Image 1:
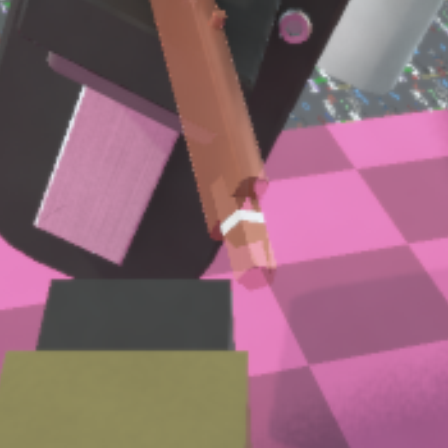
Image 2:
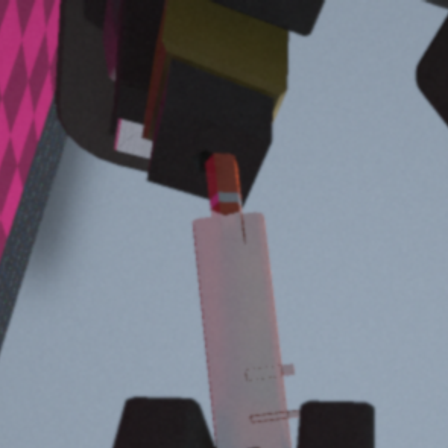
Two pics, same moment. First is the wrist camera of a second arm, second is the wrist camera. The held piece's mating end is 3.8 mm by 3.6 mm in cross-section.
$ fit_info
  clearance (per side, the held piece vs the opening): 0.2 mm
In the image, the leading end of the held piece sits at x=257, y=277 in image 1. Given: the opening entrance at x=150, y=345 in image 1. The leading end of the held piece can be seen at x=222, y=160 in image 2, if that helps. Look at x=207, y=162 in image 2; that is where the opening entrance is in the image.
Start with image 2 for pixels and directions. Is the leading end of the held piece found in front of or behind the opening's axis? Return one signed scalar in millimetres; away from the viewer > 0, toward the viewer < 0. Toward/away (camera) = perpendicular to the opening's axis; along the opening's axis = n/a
-8
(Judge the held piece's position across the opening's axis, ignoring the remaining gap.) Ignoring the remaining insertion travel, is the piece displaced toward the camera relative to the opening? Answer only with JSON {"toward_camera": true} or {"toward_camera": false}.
{"toward_camera": true}
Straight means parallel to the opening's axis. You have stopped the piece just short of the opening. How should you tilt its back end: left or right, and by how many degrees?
Left, 10°
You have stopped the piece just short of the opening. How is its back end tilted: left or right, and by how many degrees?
Right, 10°
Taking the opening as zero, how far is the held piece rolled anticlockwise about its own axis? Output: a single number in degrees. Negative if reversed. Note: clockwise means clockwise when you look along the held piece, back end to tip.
26
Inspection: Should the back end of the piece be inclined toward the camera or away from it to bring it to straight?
The back end should be inclined 16° toward the camera.
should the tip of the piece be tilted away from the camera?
yes
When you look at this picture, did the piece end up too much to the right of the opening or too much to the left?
right
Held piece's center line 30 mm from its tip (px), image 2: x=249, y=403
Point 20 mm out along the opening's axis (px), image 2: x=195, y=280
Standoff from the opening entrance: 8 mm
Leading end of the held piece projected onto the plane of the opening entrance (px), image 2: x=225, y=114
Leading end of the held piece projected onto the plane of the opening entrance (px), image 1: x=255, y=342
